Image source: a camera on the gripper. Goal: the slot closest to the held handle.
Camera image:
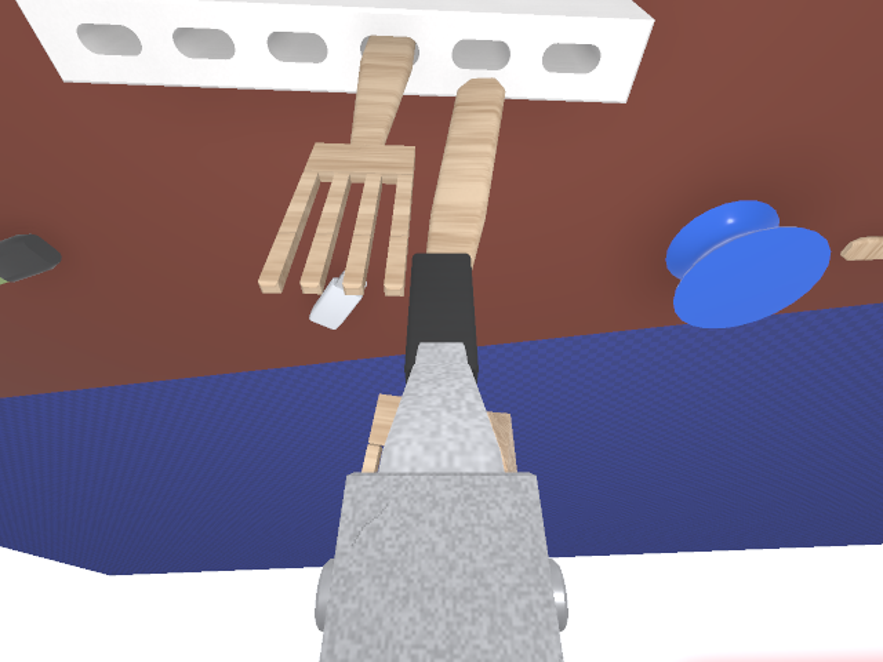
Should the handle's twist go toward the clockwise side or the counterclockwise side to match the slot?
clockwise
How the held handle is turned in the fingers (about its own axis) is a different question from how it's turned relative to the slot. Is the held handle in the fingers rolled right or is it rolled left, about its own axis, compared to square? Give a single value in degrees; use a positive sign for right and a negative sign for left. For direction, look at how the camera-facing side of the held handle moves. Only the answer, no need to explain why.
-6.9
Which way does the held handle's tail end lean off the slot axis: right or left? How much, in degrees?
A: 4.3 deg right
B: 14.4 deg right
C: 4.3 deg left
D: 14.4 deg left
D
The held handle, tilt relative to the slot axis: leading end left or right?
right
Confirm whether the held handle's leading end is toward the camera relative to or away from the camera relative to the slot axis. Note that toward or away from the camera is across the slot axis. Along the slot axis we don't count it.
away
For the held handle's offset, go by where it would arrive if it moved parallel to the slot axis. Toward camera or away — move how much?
5.5 mm toward the camera.
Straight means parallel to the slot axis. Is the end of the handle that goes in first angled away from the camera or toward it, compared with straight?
toward
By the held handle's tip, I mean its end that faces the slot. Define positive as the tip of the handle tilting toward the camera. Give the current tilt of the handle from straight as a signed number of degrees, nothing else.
16.5
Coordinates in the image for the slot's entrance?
(481, 55)
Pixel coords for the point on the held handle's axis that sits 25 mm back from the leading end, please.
(470, 151)
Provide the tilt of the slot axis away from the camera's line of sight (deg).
16.8 deg
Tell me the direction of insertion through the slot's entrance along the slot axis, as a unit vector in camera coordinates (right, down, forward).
[0.00, -0.76, 0.65]
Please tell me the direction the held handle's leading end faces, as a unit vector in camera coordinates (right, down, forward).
[0.17, -0.92, 0.35]
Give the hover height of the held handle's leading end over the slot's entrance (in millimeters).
3.8 mm
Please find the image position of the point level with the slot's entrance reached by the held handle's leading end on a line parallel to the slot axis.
(482, 77)
